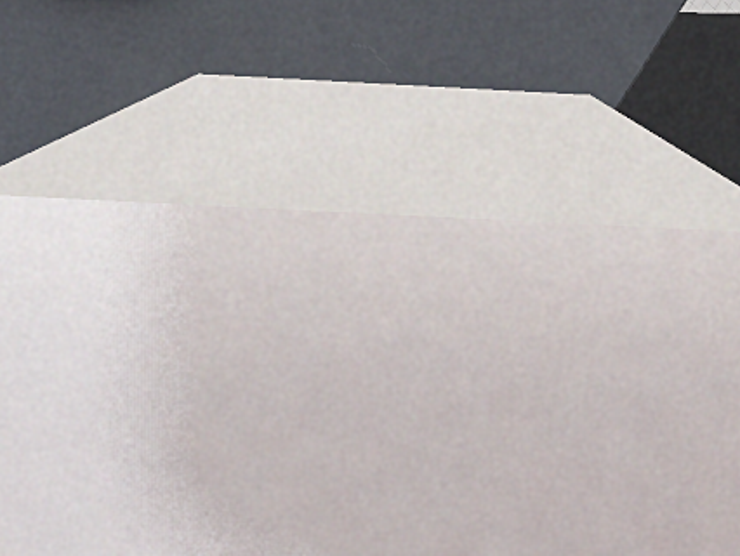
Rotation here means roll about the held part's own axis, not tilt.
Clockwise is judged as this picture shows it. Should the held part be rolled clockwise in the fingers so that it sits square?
No
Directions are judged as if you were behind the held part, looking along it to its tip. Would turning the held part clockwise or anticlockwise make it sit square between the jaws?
Anticlockwise
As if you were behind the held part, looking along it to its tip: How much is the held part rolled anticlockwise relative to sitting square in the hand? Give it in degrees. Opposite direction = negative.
-4.5
